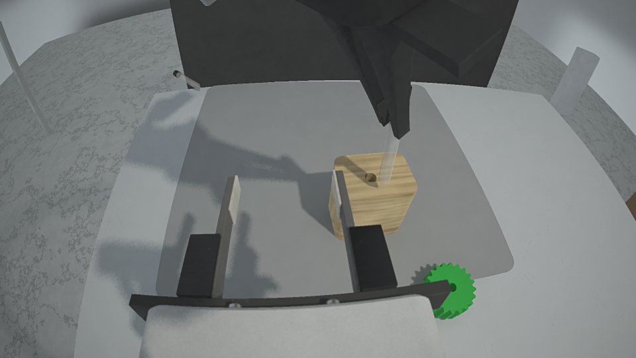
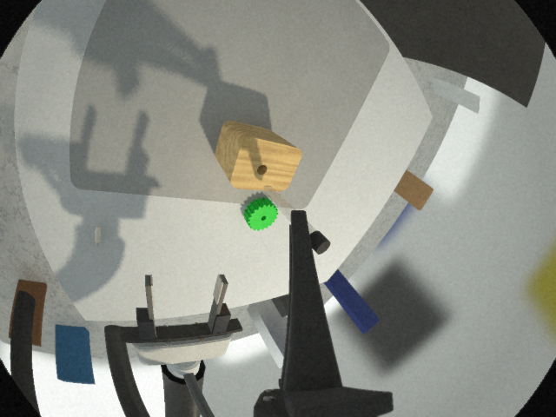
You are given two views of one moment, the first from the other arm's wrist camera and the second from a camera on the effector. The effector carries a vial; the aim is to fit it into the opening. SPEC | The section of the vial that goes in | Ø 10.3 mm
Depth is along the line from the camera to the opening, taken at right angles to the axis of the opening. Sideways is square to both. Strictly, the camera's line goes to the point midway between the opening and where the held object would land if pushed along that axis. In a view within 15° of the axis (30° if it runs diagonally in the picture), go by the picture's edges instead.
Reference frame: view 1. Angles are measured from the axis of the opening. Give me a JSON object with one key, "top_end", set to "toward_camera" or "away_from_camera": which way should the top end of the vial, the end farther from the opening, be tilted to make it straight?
{"top_end": "toward_camera"}
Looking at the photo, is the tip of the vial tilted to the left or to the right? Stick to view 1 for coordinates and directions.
To the right.
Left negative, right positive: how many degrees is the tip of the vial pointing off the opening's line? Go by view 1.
4°
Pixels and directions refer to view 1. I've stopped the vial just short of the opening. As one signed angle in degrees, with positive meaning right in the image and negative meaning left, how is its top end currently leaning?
-4°
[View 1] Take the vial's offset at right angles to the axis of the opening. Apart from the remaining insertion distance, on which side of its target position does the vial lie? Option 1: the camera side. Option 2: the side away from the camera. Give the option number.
1
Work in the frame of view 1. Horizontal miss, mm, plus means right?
12.0 mm
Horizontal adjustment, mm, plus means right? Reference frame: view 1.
-12.0 mm
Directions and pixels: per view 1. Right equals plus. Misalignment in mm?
12.0 mm
